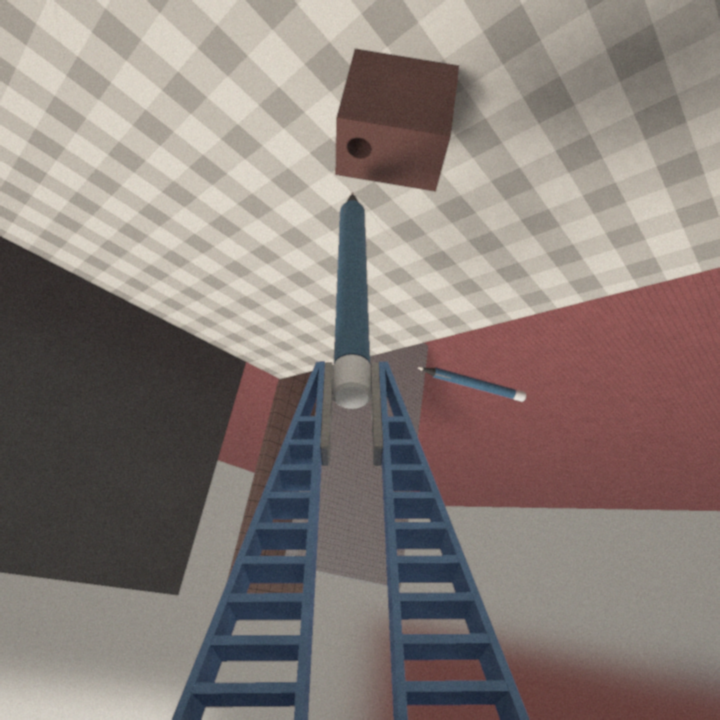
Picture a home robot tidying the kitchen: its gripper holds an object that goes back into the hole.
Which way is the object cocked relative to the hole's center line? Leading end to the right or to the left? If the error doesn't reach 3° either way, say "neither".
left
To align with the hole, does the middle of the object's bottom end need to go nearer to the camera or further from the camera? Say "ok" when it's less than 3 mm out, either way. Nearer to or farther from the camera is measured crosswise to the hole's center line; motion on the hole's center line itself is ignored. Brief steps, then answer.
Leading end at (352, 193), hole at (359, 148)
Gap along the axis ≈ 15.0 mm
Pushed straight in, it lands at (357, 171)
Its miss has a component of 22.6 px further from the camera
Scale that way ≈ 1.58 px/mm
Offset = 22.6 / 1.58 = 14.3 mm
Answer: nearer
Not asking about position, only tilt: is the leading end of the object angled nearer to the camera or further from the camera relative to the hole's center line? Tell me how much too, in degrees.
21° further
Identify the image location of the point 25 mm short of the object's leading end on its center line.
(352, 217)
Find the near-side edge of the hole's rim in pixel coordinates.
(361, 137)
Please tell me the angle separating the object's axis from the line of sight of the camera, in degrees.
26
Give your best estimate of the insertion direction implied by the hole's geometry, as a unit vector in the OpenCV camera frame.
[0.16, -0.89, 0.43]
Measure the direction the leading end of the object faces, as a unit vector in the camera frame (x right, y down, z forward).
[-0.01, -0.70, 0.71]
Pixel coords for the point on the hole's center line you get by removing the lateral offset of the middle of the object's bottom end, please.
(354, 170)
